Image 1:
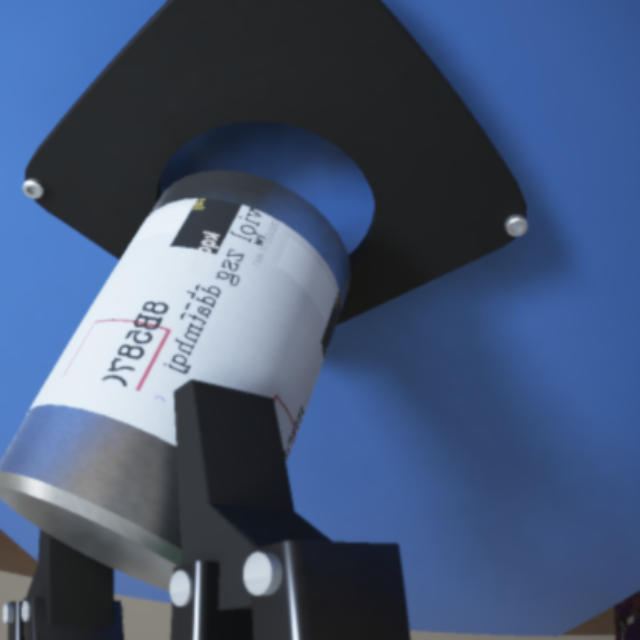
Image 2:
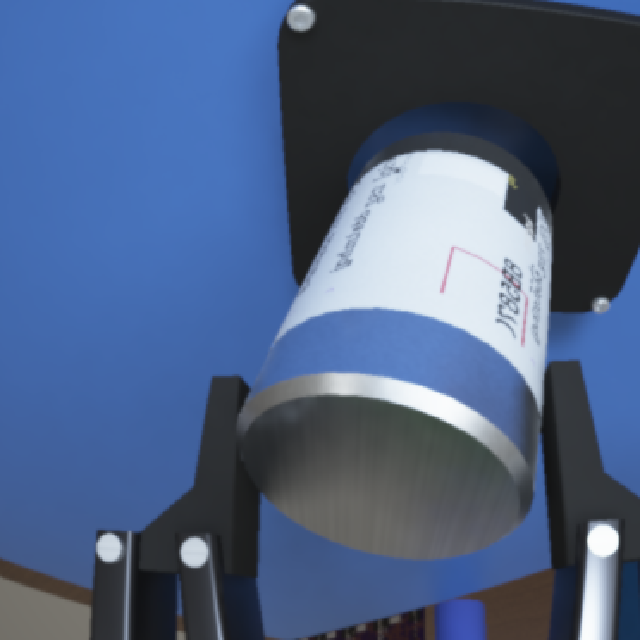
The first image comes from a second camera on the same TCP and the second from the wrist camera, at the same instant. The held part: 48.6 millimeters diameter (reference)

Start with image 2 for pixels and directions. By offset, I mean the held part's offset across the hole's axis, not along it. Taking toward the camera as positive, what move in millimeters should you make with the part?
-1.6 mm
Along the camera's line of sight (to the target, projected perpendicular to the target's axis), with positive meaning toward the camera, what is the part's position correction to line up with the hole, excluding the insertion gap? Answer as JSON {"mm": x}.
{"mm": -1.6}
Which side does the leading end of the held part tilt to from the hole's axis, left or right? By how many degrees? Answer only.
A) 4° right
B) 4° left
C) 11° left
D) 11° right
D
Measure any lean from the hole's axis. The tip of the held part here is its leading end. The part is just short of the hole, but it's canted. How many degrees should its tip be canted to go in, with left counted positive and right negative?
+11°
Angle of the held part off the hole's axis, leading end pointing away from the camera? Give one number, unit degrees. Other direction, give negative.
+9
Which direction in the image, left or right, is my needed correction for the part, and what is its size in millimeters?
Right, 1.5 mm
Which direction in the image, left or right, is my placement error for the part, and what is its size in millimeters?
Left, 1.5 mm
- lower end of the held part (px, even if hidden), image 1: (252, 247)
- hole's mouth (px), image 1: (264, 216)
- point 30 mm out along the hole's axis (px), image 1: (253, 304)
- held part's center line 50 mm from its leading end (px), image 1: (165, 426)
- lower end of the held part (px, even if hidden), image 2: (450, 220)
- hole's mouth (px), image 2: (454, 194)
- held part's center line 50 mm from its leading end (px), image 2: (410, 369)
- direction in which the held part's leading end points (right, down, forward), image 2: [0.21, -0.69, 0.69]
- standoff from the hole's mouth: 11.5 mm
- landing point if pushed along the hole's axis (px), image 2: (447, 190)
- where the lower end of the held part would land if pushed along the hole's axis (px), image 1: (256, 217)
